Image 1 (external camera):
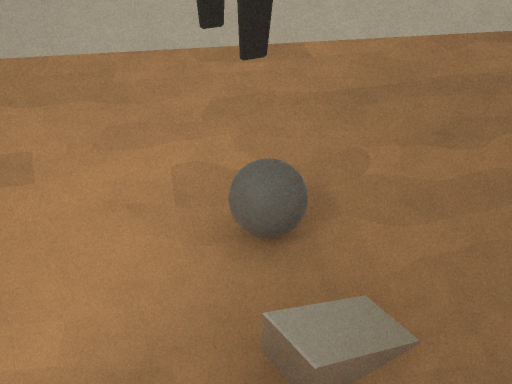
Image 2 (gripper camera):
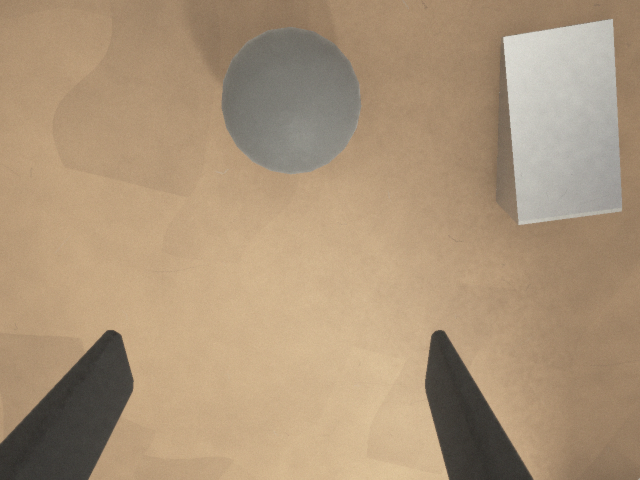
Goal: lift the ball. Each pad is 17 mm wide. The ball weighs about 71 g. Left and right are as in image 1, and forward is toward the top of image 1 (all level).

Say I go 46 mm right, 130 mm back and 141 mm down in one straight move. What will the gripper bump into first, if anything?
The steel wedge
